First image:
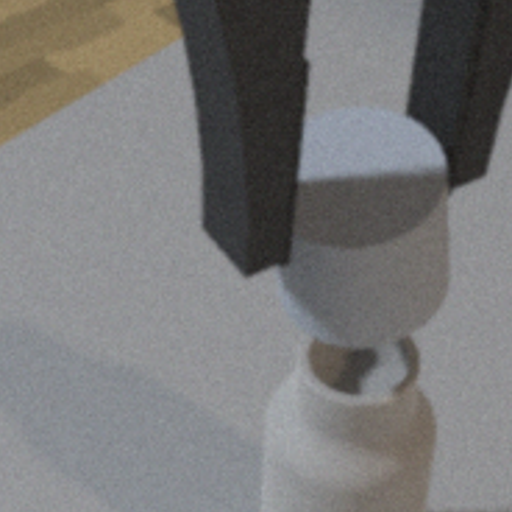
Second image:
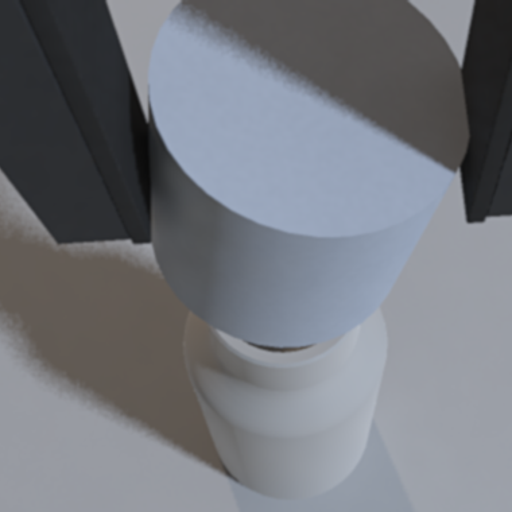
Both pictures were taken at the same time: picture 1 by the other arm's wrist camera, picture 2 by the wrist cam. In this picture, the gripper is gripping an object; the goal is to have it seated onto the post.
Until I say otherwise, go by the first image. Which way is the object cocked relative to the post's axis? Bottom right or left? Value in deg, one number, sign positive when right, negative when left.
7
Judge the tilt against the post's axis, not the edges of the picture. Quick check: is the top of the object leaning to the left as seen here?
Yes.
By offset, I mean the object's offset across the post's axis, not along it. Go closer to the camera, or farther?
Closer.
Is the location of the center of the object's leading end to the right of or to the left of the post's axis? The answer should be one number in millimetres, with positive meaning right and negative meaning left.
-0.5
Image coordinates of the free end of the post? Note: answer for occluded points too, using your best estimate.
(358,357)
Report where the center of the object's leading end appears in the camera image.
(363,279)
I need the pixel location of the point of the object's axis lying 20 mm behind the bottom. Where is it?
(355,190)
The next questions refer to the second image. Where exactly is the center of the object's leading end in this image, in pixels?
(278,230)
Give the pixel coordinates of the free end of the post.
(282,290)
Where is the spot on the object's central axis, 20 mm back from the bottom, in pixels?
(309,114)
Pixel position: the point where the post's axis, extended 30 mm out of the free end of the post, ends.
(273,150)
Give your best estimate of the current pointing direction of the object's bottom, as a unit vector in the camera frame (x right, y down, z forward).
[-0.19, 0.31, 0.93]
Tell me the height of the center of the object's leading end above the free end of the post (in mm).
16.6 mm
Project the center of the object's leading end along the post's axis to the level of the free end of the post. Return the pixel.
(283,296)
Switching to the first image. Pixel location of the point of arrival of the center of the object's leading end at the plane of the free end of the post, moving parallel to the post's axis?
(355,353)
